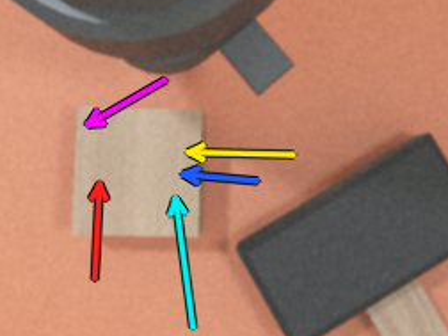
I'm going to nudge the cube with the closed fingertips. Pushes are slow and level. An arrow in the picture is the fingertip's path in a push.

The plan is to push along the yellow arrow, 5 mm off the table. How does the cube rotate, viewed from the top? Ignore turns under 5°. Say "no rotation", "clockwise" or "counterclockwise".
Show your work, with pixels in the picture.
The push goes from (293, 154) to (188, 152).
In the picture, it goes mostly left.
The center of mass is at (143, 171). Projected to the push's height, it's at (147, 170).
The push's line passes above the center of mass.
Pushing left, above the center of mass, turns it counterclockwise.
Answer: counterclockwise
